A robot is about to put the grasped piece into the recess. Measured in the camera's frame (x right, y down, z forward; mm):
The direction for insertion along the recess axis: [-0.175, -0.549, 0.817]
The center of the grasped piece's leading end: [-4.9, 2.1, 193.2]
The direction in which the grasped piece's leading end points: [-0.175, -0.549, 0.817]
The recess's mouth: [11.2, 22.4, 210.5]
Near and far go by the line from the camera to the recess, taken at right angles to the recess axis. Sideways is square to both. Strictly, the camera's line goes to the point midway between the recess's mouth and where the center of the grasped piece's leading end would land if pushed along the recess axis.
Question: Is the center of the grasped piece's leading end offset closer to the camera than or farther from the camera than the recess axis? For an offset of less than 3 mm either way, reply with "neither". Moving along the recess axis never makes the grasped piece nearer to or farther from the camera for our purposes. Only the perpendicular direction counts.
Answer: closer

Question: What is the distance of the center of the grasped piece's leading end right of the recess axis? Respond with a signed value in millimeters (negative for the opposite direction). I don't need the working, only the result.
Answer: -9.4

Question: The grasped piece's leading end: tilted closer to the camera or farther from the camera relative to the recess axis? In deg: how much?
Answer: 0 degrees
